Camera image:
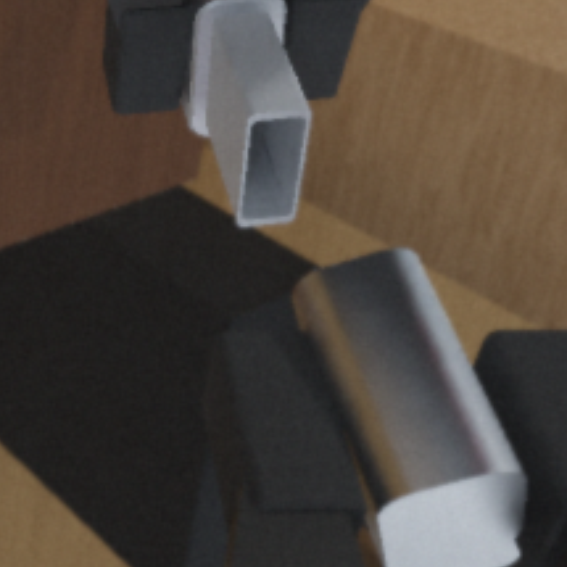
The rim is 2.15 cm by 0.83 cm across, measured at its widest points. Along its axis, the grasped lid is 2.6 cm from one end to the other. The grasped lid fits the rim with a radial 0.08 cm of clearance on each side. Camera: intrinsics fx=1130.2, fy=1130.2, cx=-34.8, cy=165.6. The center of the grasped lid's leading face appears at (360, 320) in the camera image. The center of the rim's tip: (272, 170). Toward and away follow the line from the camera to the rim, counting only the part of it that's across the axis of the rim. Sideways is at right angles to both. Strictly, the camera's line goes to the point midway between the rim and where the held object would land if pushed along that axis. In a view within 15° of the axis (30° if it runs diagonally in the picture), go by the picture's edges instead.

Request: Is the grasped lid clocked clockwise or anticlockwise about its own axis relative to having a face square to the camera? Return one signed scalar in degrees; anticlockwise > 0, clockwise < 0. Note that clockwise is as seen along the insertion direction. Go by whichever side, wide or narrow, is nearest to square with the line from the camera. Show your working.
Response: Across its leading end, its midline runs from (301, 337) to (420, 302)
Square to the camera, that would run from (302, 340) to (420, 299)
So it's rolled about 7° clockwise
So: -7
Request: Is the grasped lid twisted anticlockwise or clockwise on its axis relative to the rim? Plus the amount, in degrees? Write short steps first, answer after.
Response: Across its leading end, its midline runs from (301, 337) to (420, 302)
Matched to the rim, that would run from (301, 329) to (419, 311)
So it's rolled about 15° anticlockwise
So: 15° anticlockwise
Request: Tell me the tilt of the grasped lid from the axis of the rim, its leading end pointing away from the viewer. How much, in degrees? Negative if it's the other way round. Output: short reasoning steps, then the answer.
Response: Leading end at (360, 320)
20 mm back along its center line: (429, 481)
If it were straight, that would be at (420, 474)
The difference has a component of 10.7 px away from the viewer
At about 4.84 px/mm, that's 10.7 / 4.84 = 2.2 mm
Its back end leans asin(2.2 / 20) = 6° that way, so its leading end points toward the viewer
So: -6
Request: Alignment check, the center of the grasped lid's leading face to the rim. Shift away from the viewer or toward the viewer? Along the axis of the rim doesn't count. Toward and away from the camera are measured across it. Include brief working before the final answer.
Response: Leading end at (360, 320), rim at (272, 170)
Gap along the axis ≈ 30.2 mm
Pushed straight on, it lands at (291, 143)
Its miss has a component of 18.8 px toward the viewer
Scale that way ≈ 5.12 px/mm
Offset = 18.8 / 5.12 = 3.7 mm
So: Away
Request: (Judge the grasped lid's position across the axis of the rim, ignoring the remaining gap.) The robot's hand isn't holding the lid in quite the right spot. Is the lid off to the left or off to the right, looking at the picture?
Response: It's off to the right.
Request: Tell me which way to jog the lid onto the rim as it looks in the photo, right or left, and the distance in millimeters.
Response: Left, 3.6 millimeters
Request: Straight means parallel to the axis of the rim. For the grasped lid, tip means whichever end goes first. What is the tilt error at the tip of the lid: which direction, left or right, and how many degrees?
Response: Left, 2°
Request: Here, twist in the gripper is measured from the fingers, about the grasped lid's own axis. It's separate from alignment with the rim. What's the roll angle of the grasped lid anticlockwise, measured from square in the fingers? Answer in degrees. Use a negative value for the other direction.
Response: 19
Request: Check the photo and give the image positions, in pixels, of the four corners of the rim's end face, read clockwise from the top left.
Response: (248, 114), (312, 107), (294, 221), (236, 227)
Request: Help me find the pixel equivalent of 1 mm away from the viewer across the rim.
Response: 5.0
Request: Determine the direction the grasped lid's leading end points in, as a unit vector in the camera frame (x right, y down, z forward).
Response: [-0.13, -0.74, 0.66]
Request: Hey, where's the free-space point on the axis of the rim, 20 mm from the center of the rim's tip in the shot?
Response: (312, 281)
